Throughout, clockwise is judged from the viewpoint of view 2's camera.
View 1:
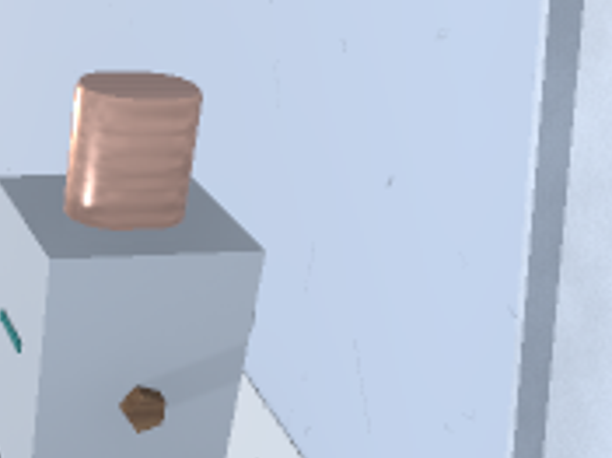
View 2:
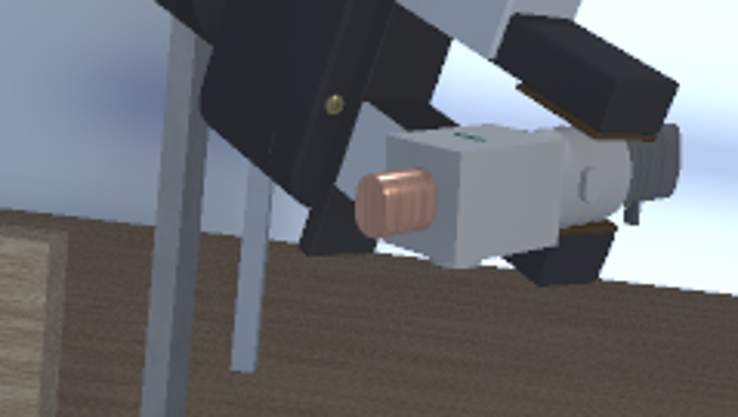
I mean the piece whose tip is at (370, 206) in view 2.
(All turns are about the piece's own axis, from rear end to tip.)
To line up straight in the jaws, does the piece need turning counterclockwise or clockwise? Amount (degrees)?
Clockwise, 17.3°
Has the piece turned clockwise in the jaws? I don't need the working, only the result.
No
